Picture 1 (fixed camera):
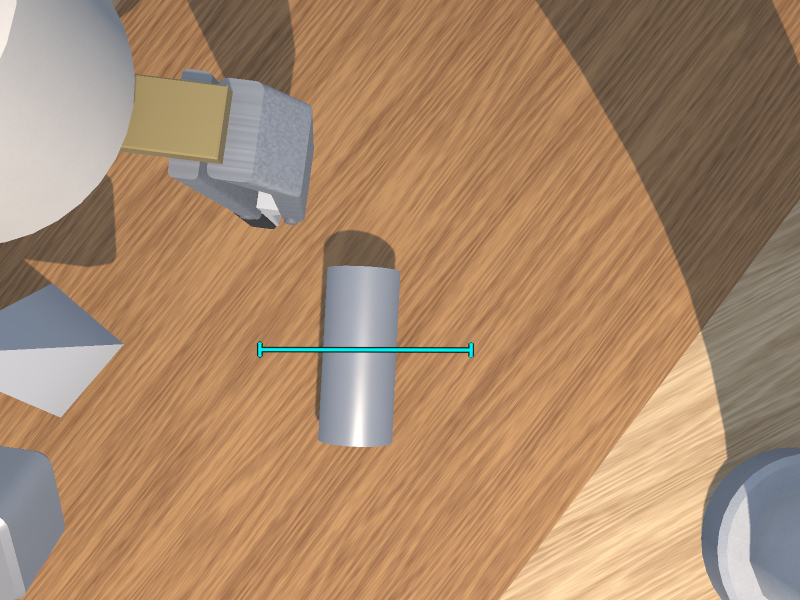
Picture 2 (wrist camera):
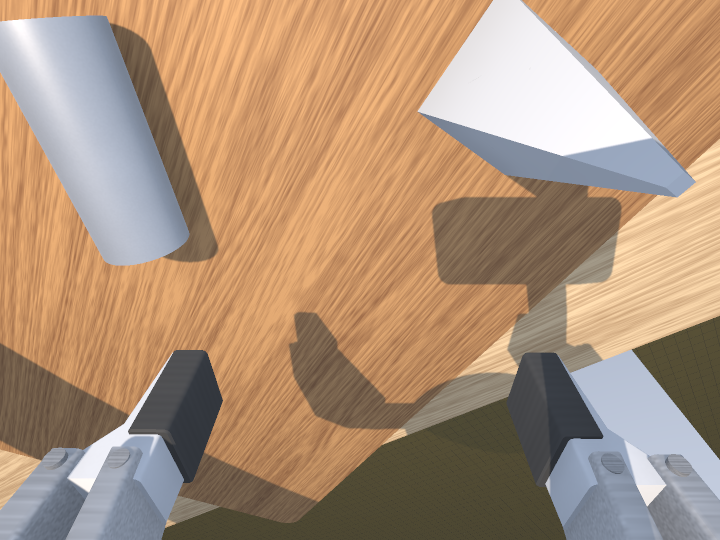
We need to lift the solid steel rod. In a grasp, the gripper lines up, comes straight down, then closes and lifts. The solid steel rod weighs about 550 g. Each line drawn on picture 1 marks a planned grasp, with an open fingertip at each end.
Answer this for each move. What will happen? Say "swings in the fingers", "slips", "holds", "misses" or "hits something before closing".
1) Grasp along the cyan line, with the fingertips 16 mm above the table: holds
